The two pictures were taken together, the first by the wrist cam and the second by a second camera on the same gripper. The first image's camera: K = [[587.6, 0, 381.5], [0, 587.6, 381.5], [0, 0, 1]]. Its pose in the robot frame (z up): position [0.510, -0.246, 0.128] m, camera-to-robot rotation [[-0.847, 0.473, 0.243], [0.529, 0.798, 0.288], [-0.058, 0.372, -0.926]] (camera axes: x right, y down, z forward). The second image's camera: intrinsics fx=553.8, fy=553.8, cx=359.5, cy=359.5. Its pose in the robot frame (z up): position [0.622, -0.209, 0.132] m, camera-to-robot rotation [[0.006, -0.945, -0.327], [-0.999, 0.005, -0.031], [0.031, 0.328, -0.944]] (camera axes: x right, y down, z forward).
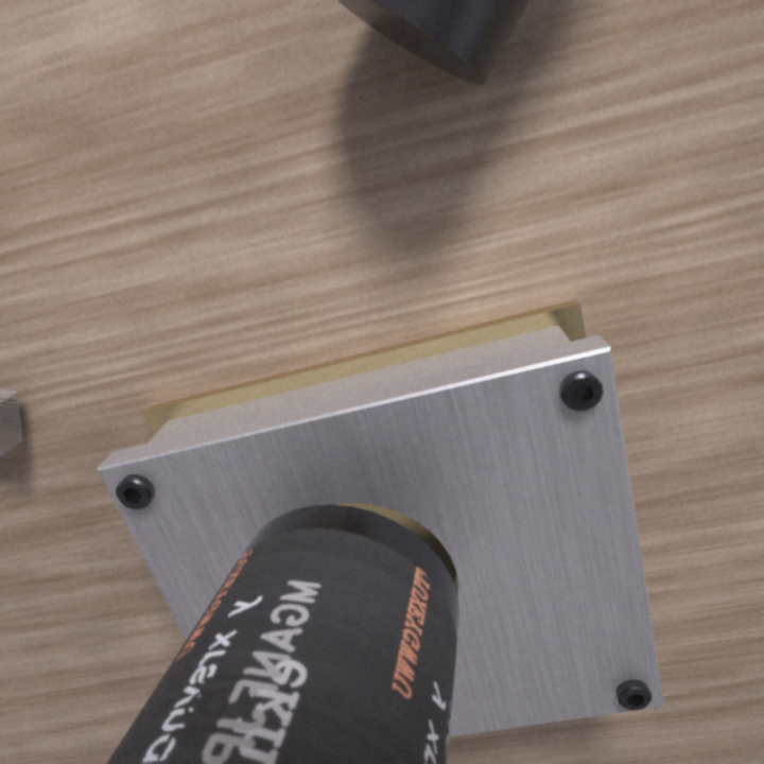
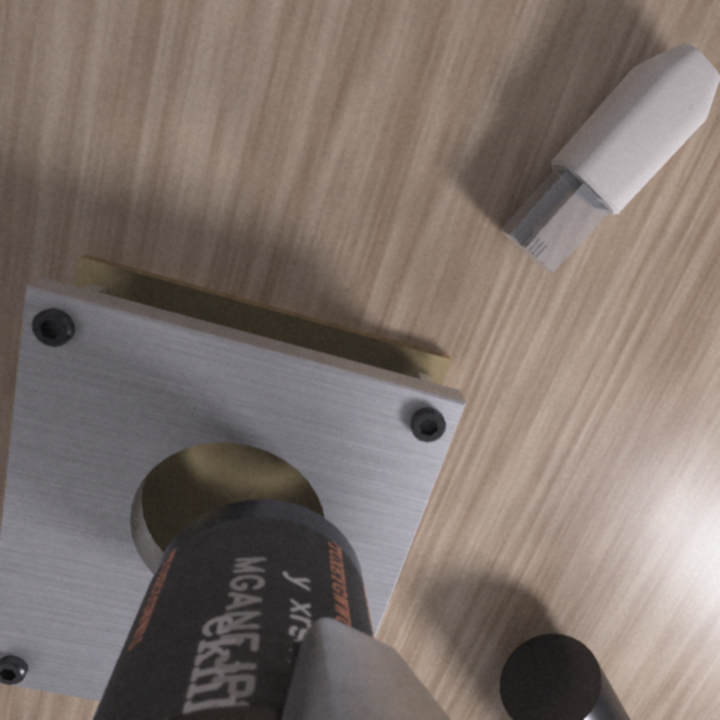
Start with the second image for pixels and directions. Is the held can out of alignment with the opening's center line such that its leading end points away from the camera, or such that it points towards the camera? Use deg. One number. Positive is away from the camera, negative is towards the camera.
7
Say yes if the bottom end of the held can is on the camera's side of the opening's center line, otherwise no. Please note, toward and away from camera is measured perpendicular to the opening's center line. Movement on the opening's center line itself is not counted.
No
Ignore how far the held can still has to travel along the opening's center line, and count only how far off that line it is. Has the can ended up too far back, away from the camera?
Yes
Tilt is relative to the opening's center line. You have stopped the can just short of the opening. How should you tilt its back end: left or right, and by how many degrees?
Left, 3°
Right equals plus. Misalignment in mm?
8.2 mm
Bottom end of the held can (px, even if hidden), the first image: (349, 593)
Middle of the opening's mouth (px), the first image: (357, 588)
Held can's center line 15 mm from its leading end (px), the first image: (322, 668)
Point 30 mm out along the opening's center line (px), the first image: (336, 744)
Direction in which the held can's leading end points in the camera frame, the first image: [0.19, -0.36, 0.91]
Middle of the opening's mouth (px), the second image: (228, 529)
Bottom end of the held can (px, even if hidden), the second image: (261, 587)
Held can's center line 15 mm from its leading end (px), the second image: (254, 650)
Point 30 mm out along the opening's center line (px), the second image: (186, 663)
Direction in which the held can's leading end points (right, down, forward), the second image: [-0.11, -0.22, 0.97]
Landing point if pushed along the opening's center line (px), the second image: (268, 547)
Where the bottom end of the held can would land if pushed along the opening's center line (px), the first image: (355, 550)
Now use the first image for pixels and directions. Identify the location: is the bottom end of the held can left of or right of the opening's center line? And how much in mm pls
1.3 mm left
